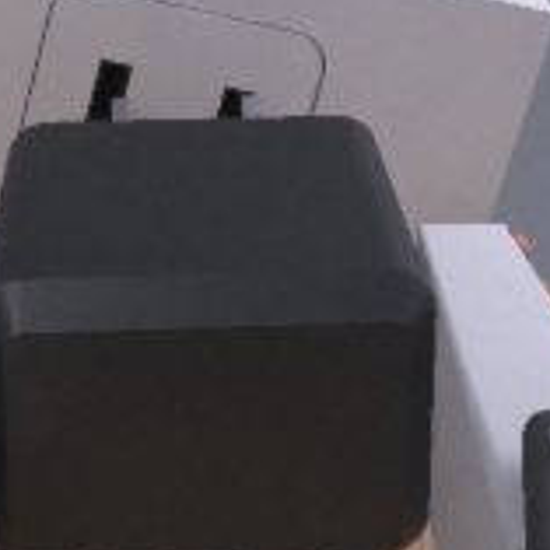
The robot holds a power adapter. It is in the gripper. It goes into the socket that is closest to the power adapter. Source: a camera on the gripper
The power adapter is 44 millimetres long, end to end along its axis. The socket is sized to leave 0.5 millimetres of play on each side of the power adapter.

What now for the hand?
Turn the power adapter 14.6° clockwise, as seen from its back end. Move the power adapter 1.6 mm left and 0.6 mm toward the camera. Then push it straight in.
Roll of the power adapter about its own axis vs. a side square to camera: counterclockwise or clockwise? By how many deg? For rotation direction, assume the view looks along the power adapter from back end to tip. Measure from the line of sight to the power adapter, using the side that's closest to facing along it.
Clockwise, 3.6°
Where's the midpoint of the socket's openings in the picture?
(169, 112)
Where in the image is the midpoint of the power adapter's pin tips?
(185, 124)
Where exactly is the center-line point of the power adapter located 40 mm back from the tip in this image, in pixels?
(205, 402)
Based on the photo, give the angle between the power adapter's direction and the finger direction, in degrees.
3.0°
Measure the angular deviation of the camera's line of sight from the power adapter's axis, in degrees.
27.2°
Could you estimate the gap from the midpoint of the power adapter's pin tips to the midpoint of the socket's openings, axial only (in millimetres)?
1.6 mm
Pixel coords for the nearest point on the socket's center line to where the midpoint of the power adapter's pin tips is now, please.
(169, 120)
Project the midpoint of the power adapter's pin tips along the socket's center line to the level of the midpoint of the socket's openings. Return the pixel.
(184, 117)
